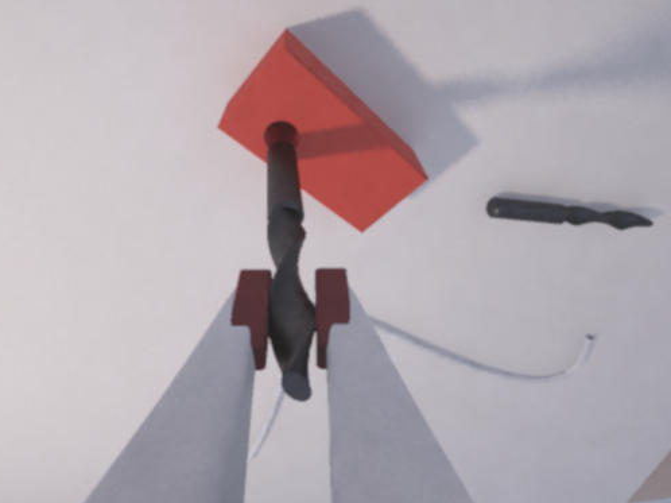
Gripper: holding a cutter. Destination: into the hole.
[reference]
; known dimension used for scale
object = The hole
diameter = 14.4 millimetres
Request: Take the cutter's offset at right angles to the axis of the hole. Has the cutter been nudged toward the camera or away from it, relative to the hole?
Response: Away from it
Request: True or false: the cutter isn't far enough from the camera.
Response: False
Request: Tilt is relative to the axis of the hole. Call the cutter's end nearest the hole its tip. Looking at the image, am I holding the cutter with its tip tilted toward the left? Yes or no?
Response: Yes
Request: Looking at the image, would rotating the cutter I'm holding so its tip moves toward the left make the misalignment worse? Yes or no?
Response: Yes
